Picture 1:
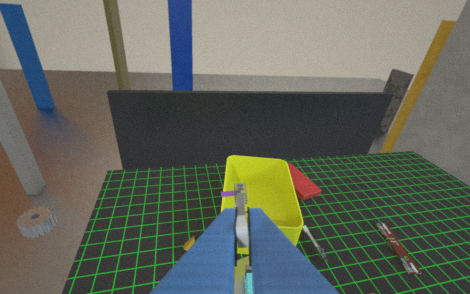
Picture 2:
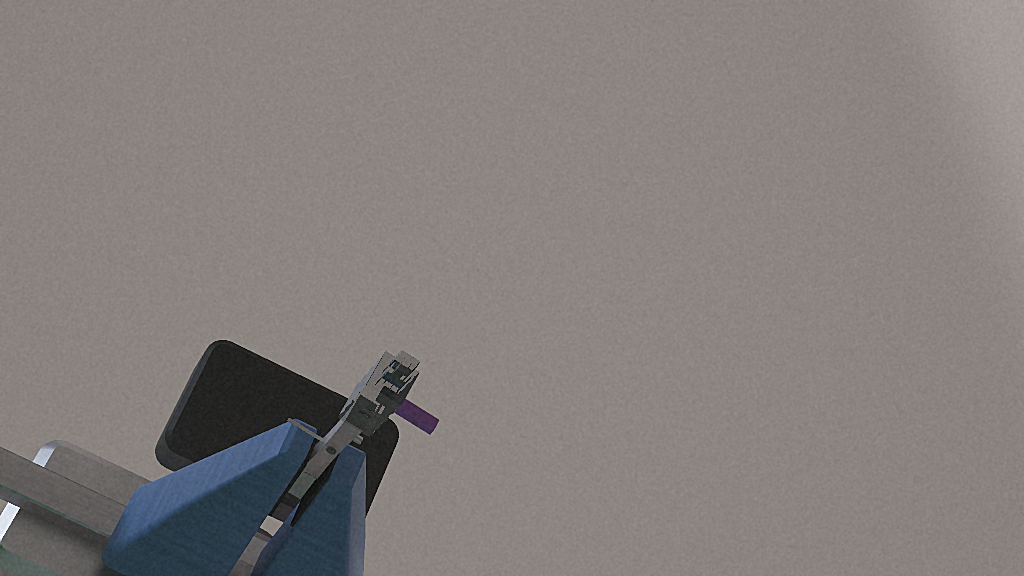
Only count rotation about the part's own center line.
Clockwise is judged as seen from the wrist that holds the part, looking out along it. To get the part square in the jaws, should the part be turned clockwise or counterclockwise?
clockwise
